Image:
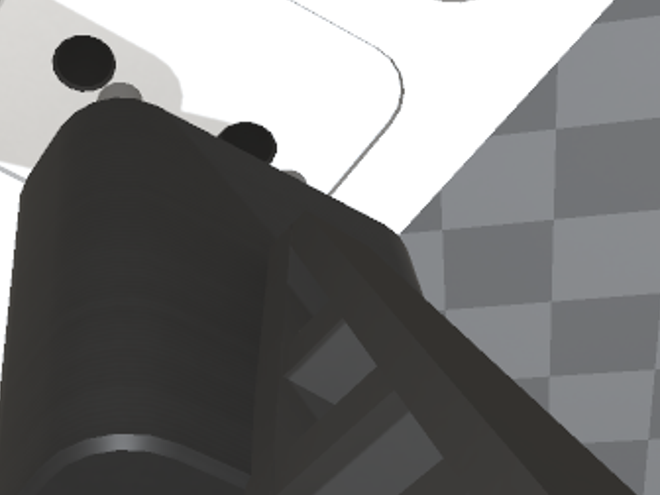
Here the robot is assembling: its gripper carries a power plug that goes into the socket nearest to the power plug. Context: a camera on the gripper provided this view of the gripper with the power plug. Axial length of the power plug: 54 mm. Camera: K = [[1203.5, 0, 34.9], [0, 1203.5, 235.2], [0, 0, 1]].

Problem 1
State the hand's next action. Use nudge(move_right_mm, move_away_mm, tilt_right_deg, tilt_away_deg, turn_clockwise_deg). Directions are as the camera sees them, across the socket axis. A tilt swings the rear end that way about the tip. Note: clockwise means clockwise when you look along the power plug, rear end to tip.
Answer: nudge(-4.0, 0.2, -5, 1, -2)
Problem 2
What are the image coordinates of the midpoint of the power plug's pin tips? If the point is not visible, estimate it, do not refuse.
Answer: (203, 143)
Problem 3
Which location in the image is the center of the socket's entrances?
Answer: (165, 106)
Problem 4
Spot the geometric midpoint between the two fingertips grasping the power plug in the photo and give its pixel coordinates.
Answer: (229, 342)
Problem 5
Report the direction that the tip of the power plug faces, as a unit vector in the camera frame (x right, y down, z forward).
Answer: [0.05, -0.58, 0.81]
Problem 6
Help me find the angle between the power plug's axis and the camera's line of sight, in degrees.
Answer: 31°
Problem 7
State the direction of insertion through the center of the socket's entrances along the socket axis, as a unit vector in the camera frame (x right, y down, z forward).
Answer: [0.14, -0.59, 0.80]
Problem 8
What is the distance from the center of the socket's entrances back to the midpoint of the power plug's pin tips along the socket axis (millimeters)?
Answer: 6.9 mm
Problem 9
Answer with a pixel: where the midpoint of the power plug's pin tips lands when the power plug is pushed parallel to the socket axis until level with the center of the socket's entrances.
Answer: (205, 107)
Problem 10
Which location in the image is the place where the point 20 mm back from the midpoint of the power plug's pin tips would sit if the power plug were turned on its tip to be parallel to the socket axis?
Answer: (197, 269)
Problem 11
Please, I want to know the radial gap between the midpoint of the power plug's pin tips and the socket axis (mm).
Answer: 4.0 mm
